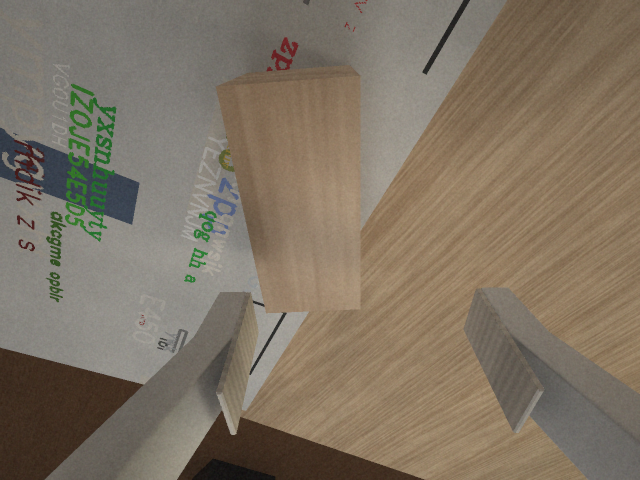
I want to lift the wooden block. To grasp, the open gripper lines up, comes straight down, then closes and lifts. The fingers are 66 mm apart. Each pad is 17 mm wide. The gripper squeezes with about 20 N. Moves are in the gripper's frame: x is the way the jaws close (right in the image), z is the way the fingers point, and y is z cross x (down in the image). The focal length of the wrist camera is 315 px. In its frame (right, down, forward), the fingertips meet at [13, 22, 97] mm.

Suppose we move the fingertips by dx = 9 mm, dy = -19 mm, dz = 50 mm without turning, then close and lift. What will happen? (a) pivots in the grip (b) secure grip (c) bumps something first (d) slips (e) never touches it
c

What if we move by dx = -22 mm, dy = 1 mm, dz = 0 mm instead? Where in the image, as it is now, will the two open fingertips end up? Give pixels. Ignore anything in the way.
[186, 314] and [397, 311]

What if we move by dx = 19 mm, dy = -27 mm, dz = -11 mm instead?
[310, 264] and [596, 258]
